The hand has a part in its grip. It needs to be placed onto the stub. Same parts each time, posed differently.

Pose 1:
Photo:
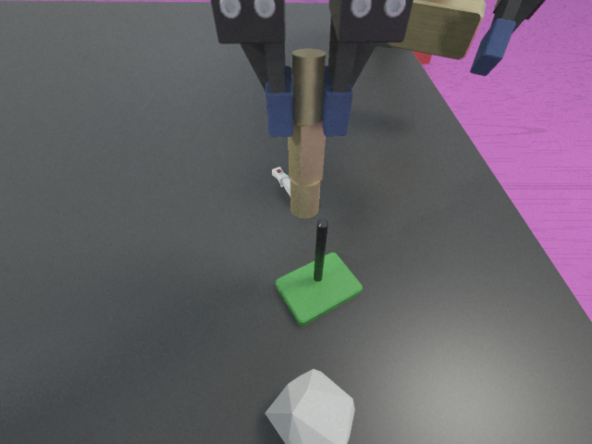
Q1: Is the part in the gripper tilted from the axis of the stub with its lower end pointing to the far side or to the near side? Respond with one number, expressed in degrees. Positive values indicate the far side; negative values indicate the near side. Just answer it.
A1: -5.6
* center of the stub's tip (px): (322, 221)

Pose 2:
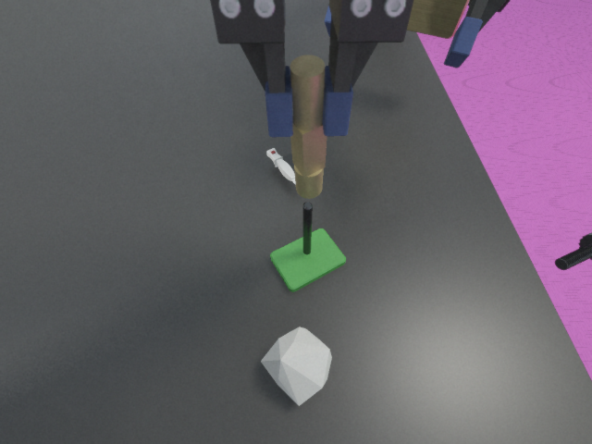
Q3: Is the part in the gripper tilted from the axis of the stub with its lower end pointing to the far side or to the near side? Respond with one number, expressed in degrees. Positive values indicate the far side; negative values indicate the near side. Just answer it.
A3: 7.9
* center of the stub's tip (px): (307, 204)

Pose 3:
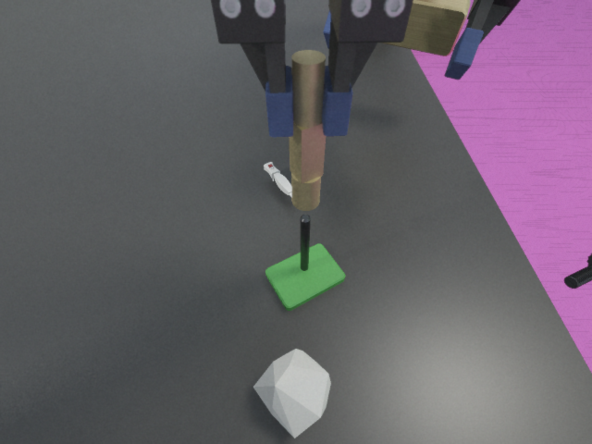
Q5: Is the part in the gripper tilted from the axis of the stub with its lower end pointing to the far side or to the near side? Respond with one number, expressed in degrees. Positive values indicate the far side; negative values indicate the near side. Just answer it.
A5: 0.0
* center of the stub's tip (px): (305, 217)

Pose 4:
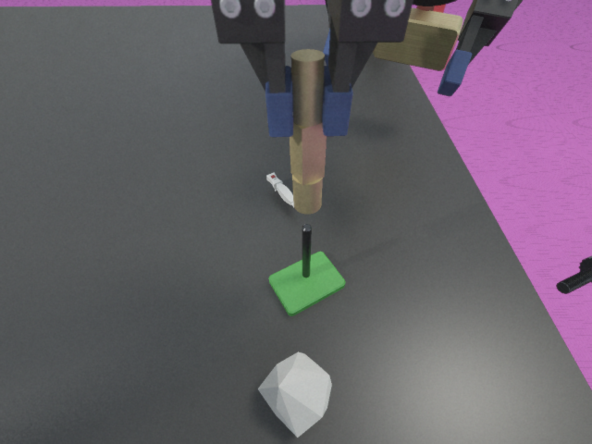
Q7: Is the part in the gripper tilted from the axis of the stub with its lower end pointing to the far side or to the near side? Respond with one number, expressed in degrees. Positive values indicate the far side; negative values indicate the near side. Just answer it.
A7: -1.9
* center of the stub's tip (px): (306, 226)

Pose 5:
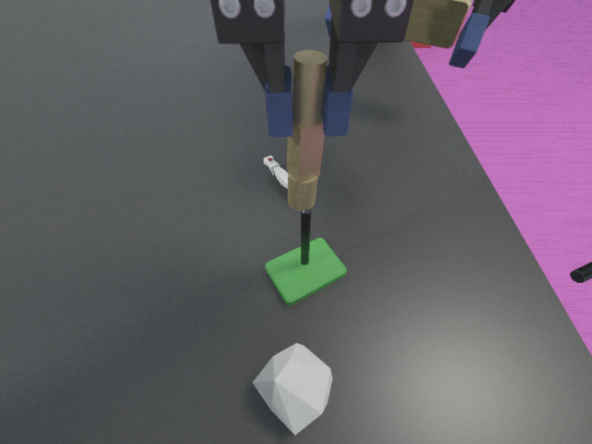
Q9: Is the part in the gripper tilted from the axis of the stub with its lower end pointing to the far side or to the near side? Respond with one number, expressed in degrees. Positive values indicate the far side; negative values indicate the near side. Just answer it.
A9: 0.0
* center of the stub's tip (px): (306, 208)
